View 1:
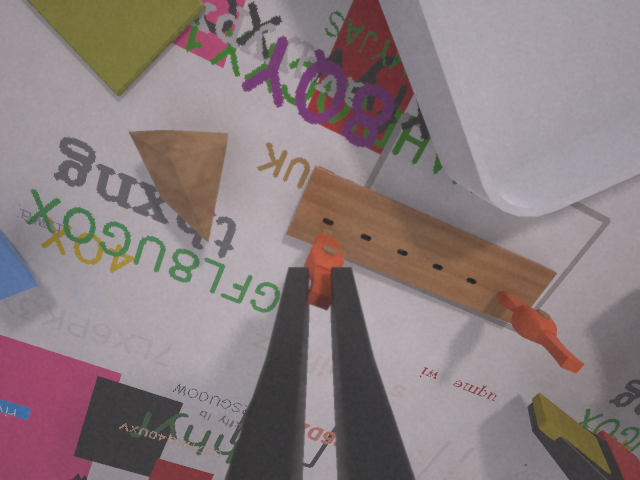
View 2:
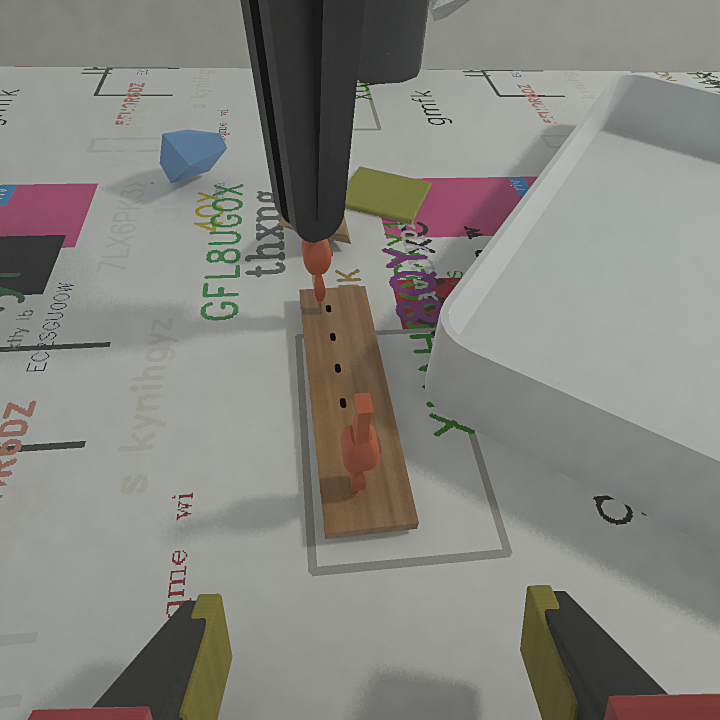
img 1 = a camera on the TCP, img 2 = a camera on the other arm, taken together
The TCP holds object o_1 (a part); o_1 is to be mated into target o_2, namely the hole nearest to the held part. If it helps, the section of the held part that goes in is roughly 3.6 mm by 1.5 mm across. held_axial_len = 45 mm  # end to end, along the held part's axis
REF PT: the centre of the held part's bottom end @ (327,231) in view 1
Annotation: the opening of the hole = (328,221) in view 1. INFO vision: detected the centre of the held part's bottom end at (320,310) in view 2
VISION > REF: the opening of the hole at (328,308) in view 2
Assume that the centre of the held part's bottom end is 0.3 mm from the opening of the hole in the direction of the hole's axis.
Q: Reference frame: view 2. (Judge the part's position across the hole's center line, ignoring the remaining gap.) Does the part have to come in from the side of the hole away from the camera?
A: No
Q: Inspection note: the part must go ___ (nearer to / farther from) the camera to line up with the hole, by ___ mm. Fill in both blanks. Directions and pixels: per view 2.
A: Farther from, 1.6 mm
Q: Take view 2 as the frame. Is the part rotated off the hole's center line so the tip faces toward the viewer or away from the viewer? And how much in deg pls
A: Toward, 4°
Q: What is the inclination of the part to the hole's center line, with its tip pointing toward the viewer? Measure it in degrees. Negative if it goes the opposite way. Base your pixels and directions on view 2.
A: 4
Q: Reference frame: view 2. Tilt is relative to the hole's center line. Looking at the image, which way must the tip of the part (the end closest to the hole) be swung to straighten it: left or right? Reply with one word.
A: left
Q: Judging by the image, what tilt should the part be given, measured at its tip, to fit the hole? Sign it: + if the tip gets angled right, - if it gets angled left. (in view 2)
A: -3°
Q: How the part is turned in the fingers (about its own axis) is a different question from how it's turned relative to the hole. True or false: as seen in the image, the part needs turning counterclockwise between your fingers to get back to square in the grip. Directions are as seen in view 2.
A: True
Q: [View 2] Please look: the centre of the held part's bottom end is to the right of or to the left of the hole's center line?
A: Left
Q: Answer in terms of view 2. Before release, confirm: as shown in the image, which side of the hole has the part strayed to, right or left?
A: Left
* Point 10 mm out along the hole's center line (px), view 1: (329,232)
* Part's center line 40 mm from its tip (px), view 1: (320,290)
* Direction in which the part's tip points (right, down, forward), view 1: [0.07, -0.39, 0.92]
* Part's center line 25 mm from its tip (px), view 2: (316,253)
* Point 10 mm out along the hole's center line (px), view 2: (328,288)
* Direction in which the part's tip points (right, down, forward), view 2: [0.01, 0.70, 0.71]
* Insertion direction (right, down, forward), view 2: [-0.05, 0.66, 0.75]
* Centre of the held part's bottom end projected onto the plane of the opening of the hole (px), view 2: (320,311)
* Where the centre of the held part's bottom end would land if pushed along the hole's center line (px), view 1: (327,231)
